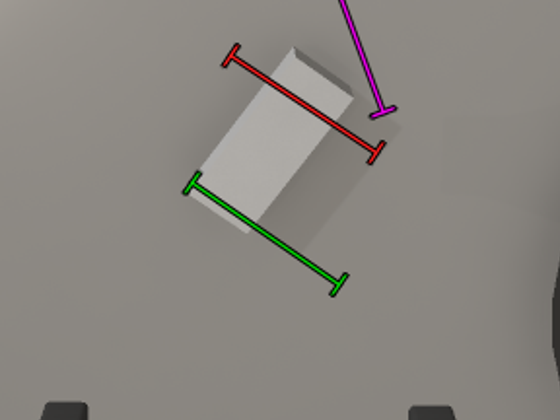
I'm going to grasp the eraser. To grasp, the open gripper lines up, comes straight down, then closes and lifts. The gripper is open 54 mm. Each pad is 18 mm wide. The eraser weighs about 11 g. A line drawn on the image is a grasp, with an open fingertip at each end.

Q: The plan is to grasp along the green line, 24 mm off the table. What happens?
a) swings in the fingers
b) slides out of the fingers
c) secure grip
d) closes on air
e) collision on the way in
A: d
